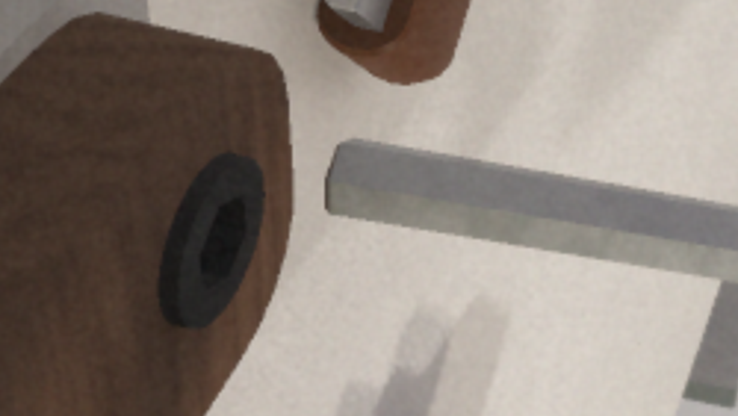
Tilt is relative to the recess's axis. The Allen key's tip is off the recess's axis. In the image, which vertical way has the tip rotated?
Down
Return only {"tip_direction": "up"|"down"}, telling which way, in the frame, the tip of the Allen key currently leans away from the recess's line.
{"tip_direction": "down"}
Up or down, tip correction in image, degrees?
Up 3°
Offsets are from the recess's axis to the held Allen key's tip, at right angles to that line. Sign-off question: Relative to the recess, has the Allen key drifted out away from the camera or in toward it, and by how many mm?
Out away from the camera, 6 mm
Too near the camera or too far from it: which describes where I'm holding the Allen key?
Too far from it.
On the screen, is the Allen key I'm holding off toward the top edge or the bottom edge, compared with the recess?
top
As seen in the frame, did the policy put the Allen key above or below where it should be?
Above
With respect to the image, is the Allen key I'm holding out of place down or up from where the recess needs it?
up
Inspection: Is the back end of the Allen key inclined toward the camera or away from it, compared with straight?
The back end is inclined 3° away from the camera.
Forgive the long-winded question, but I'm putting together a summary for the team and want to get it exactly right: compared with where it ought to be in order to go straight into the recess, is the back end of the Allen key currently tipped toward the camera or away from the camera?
Away
